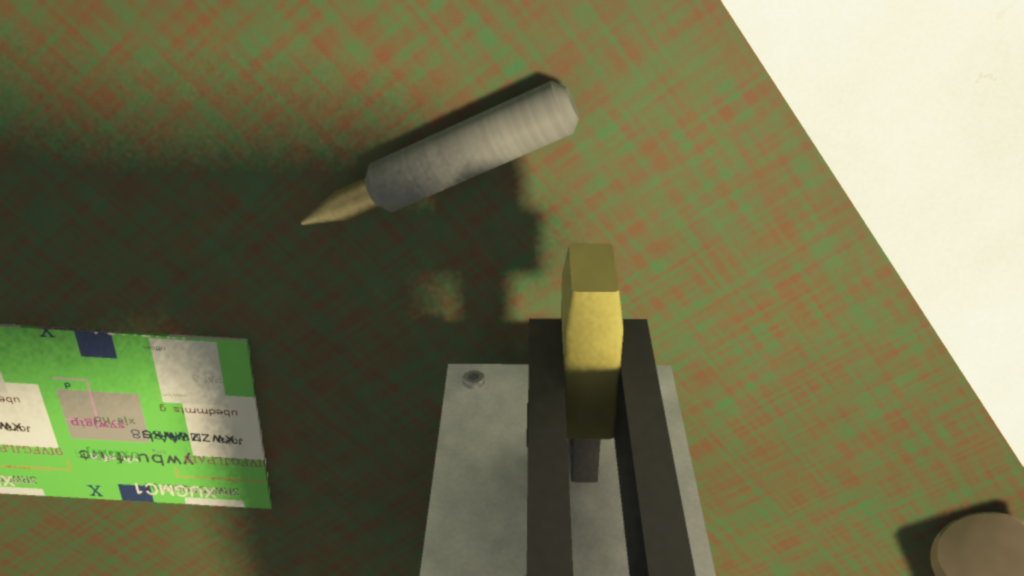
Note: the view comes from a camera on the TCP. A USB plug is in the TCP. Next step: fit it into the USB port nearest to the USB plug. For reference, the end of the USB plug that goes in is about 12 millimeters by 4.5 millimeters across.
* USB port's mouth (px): [539, 424]
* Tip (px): [582, 457]
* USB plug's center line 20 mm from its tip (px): [587, 368]
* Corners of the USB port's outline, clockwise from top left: [527, 402], [552, 402], [553, 448], [526, 448]
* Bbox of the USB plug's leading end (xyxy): [568, 433, 597, 483]
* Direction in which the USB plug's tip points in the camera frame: [0.01, 0.83, 0.55]
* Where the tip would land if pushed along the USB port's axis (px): [582, 458]
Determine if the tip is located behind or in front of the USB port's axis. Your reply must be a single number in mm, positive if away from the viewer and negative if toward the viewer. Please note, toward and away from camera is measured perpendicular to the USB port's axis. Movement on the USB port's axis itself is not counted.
-8.1
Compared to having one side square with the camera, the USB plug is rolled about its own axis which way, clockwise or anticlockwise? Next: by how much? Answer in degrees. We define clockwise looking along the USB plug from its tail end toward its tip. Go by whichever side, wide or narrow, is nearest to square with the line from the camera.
5° anticlockwise
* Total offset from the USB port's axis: 11.3 mm
